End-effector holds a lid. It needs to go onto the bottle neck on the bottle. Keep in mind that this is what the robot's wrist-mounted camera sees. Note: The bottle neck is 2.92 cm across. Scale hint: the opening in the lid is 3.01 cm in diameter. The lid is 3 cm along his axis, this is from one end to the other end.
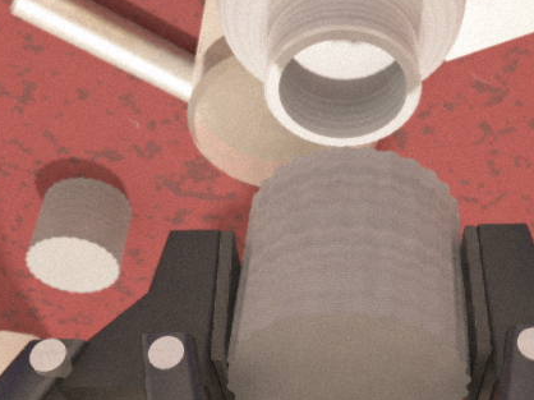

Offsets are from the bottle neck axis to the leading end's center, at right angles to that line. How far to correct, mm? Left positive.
1.7 mm
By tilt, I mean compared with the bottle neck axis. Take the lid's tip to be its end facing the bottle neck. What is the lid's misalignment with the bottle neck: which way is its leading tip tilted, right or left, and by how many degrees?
Right, 3 degrees
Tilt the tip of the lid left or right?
Left
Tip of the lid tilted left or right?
Right
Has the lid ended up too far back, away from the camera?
Yes
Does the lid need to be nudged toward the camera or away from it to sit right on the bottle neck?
Toward it
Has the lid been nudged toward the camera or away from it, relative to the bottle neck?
Away from it
